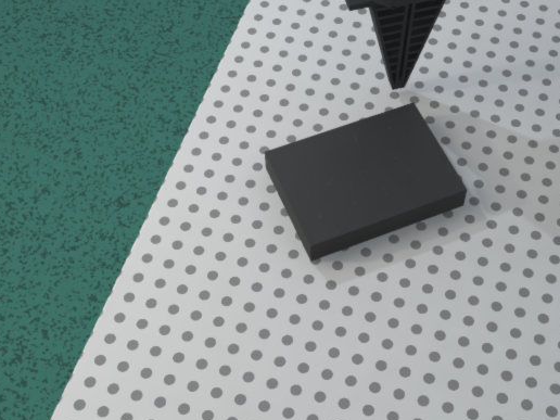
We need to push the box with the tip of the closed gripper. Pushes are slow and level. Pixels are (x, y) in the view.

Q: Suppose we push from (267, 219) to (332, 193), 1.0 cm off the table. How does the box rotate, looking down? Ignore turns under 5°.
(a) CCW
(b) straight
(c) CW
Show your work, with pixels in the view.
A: In the view, it goes mostly right.
The center of mass is at (364, 178).
The push's line passes through the center of mass.
Pushing right, through the center of mass, slides it with almost no turn.
Answer: b
